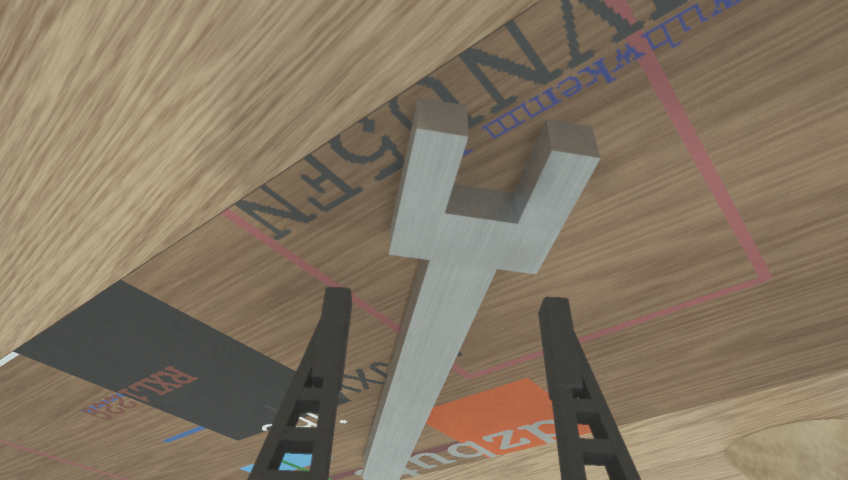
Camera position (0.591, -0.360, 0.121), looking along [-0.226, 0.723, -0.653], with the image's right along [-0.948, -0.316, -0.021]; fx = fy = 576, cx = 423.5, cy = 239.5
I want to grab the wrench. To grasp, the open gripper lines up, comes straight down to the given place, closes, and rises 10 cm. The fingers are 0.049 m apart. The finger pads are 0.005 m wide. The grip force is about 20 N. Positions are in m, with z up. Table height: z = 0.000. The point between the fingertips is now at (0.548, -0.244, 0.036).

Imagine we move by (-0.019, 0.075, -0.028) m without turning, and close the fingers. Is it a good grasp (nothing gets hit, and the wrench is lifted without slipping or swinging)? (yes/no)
yes

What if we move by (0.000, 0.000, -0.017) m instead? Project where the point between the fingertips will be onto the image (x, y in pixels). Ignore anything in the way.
(446, 250)

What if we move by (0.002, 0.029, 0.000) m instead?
(407, 351)

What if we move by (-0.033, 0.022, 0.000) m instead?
(522, 362)

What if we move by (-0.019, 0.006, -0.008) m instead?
(501, 302)

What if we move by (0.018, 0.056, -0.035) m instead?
(346, 294)

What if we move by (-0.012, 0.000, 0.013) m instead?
(491, 353)
